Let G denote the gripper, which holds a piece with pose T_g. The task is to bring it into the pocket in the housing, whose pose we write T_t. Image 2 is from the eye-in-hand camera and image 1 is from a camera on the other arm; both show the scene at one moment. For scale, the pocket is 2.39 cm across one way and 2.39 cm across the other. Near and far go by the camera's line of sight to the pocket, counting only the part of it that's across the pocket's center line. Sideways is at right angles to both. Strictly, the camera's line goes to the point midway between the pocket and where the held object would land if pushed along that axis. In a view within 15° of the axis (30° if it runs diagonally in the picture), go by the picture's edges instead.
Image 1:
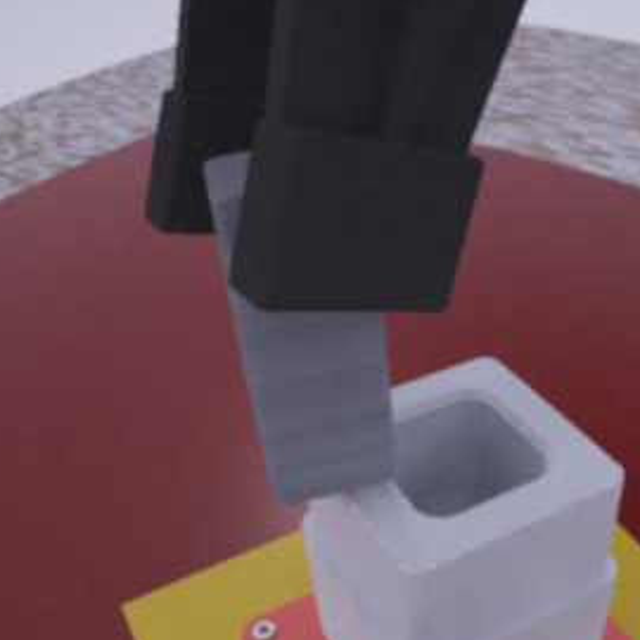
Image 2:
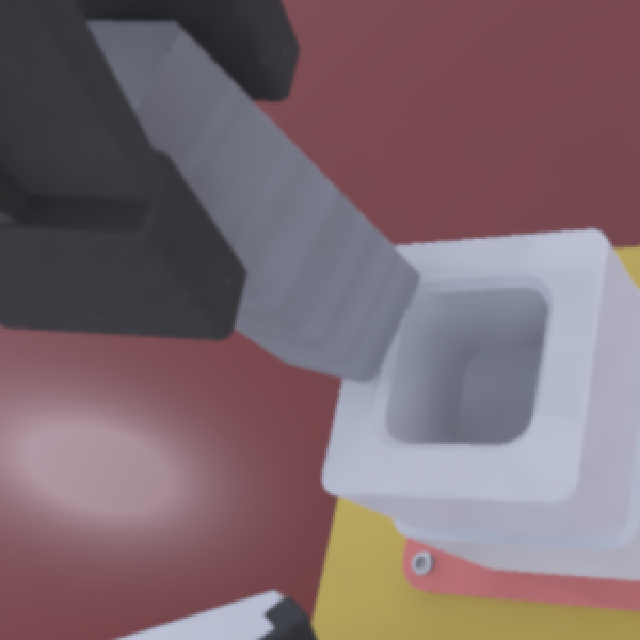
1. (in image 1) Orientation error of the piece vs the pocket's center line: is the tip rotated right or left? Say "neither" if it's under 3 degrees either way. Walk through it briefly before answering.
Tip at (326, 457)
20 mm back along its center line: (308, 346)
If it were straight, that would be at (312, 349)
The difference has a component of 4.4 px left
At about 7.06 px/mm, that's 4.4 / 7.06 = 0.6 mm
Its rear end leans asin(0.6 / 20) = 2° that way, so its tip points right
Final answer: neither

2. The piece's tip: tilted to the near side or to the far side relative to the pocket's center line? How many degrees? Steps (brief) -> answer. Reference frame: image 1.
Tip at (326, 457)
20 mm back along its center line: (308, 346)
If it were straight, that would be at (312, 349)
The difference has a component of 3.3 px to the far side
At about 3.8 px/mm, that's 3.3 / 3.8 = 0.9 mm
Its rear end leans asin(0.9 / 20) = 3° that way, so its tip points to the near side
Final answer: Near side, 3 degrees

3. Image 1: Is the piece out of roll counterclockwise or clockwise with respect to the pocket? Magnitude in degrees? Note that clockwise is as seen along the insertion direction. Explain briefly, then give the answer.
Across its tip, its midline runs from (267, 471) to (386, 443)
Matched to the pocket, that would run from (270, 479) to (380, 435)
So it's rolled about 13° clockwise
Final answer: Clockwise, 13 degrees

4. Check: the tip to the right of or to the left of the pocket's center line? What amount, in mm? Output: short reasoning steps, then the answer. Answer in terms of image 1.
Tip at (326, 457), pocket at (455, 447)
Gap along the axis ≈ 1.7 mm
Pushed straight in, it lands at (328, 465)
Its miss has a component of 128.9 px left
Scale that way ≈ 6.33 px/mm
Offset = 128.9 / 6.33 = 20.4 mm
Final answer: Left, 20.4 mm

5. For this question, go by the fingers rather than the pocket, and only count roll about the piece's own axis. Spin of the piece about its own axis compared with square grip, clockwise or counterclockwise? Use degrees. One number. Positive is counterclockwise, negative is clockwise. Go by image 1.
-18

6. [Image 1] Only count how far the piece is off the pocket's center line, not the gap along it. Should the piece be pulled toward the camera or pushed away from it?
pushed

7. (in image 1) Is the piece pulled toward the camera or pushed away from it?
pulled
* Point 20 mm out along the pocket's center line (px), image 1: (455, 341)
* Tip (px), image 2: (351, 317)
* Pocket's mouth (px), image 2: (460, 361)
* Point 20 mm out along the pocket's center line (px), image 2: (382, 297)
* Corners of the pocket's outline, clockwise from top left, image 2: (404, 290), (548, 281), (524, 442), (374, 440)
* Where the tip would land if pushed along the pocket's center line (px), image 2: (357, 322)
